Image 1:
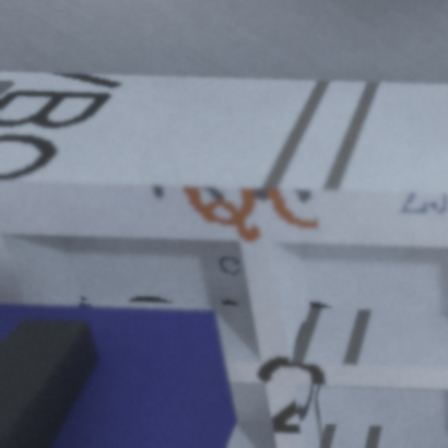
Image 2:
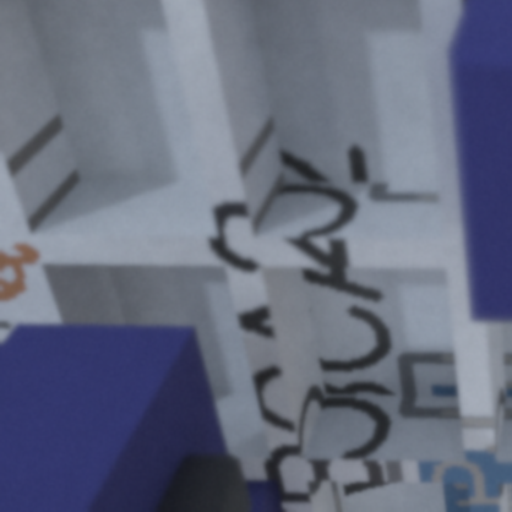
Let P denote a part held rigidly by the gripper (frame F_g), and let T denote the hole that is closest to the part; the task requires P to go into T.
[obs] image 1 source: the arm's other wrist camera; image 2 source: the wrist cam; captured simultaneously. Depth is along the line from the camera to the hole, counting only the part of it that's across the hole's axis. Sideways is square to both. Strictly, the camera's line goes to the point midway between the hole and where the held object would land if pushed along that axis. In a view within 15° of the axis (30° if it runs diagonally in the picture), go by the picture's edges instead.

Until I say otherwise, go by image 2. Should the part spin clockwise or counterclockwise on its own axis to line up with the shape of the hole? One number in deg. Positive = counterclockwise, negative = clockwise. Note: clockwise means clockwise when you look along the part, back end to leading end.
0

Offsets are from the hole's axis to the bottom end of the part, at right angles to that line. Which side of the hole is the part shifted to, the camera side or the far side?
The camera side, 1.4 mm.

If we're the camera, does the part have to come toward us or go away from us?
away from us
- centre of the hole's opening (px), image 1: [137, 300]
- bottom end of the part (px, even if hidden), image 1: [116, 358]
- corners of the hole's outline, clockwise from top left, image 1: [1, 233], [240, 240], [261, 362], [43, 355]
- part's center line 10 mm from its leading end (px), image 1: [70, 436]
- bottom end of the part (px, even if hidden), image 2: [141, 417]
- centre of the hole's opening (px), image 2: [163, 367]
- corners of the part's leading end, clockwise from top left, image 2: [32, 324], [191, 326], [238, 500], [97, 497]
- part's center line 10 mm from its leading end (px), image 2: [90, 505]
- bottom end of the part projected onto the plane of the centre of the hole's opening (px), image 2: [174, 361]
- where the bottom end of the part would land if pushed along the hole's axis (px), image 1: [146, 309]
